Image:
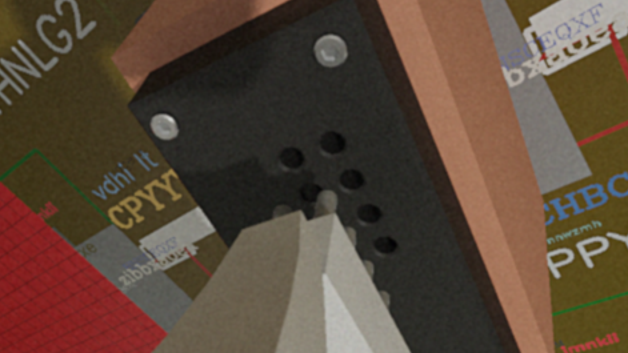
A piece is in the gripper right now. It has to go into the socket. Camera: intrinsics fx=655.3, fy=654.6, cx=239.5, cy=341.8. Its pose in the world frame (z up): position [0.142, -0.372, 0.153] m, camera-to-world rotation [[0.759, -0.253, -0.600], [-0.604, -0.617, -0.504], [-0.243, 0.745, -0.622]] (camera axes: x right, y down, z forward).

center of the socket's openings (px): (340, 205)
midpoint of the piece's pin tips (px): (334, 256)
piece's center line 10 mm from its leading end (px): (328, 297)
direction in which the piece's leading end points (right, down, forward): [0.19, -0.76, 0.62]
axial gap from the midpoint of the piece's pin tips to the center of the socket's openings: 0.0120 m
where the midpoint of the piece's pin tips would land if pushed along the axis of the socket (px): (344, 214)

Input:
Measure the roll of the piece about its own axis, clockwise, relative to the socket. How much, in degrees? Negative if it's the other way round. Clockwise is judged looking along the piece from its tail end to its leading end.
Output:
2

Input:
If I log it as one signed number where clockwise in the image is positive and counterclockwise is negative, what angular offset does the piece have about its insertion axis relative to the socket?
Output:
2°

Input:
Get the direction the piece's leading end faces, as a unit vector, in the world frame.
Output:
[-0.03, 0.04, -1.00]

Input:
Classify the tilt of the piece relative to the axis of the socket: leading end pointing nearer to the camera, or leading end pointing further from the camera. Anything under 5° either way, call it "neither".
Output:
neither

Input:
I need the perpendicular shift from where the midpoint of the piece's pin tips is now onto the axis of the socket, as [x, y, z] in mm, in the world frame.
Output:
[0.4, 2.1, 0.0]

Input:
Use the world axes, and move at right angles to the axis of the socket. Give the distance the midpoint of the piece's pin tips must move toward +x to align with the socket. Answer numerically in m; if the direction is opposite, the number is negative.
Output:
0.0004

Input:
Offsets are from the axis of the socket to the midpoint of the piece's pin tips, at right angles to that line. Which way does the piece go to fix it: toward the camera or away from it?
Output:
Toward the camera, 1.8 mm.

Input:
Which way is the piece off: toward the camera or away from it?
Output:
Away from the camera, 1.8 mm.

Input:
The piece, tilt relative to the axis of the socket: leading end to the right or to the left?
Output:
left

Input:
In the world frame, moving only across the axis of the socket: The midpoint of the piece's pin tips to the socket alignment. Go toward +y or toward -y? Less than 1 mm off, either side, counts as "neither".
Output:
+y

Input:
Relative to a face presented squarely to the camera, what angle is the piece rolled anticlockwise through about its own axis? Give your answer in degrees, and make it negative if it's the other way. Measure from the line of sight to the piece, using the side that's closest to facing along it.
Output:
30
